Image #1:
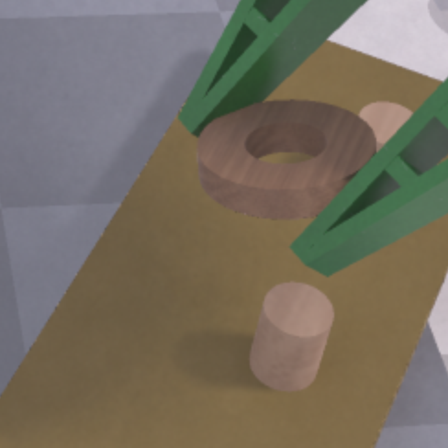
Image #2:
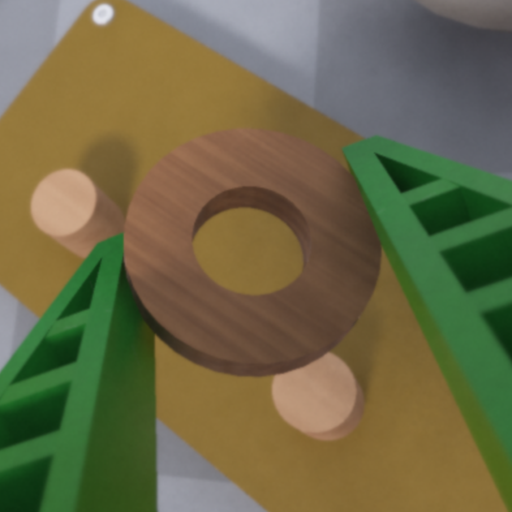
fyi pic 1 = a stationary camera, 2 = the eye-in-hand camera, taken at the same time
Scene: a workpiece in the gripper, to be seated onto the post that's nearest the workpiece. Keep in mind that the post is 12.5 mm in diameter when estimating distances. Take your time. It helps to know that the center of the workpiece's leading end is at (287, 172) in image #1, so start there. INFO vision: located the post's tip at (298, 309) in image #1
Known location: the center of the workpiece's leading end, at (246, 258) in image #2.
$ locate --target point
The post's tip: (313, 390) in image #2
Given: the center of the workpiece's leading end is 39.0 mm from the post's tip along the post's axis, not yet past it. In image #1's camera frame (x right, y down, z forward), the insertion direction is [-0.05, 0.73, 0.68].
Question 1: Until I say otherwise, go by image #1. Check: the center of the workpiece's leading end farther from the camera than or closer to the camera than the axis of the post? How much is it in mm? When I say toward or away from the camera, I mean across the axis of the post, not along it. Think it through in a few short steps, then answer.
Leading end at (287, 172), post at (298, 309)
Gap along the axis ≈ 39.0 mm
Pushed straight on, it lands at (247, 325)
Its miss has a component of 30.4 px closer to the camera
Scale that way ≈ 4.27 px/mm
Offset = 30.4 / 4.27 = 7.1 mm
Answer: Closer, 7.1 mm

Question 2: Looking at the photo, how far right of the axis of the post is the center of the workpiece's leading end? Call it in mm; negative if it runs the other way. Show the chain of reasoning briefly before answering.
Leading end at (287, 172), post at (298, 309)
Gap along the axis ≈ 39.0 mm
Pushed straight on, it lands at (247, 325)
Its miss has a component of 44.9 px left
Scale that way ≈ 5.77 px/mm
Offset = 44.9 / 5.77 = 7.8 mm
Answer: -7.8

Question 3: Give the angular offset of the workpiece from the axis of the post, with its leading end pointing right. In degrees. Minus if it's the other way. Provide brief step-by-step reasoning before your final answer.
Leading end at (287, 172)
10 mm back along its center line: (284, 119)
If it were straight, that would be at (298, 128)
The difference has a component of 16.0 px left
At about 6.45 px/mm, that's 16.0 / 6.45 = 2.5 mm
Its back end leans asin(2.5 / 10) = 14° that way, so its leading end points right
Answer: 14

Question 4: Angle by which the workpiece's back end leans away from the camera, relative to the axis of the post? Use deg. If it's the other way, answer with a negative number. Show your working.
If it were straight, the workpiece would be seen about 46° from end-on
It's seen about 58° from end-on
Its back end leans 58 - 46 = 12° farther from the camera, so its leading end points closer to the camera
Answer: 12
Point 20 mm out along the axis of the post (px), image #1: (320, 234)
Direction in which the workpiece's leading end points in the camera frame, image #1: [0.12, 0.88, 0.45]
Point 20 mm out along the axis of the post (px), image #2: (293, 370)
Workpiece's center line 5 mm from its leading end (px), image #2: (250, 241)
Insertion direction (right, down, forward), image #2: [0.33, 0.29, 0.90]
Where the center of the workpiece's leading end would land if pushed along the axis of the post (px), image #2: (296, 323)
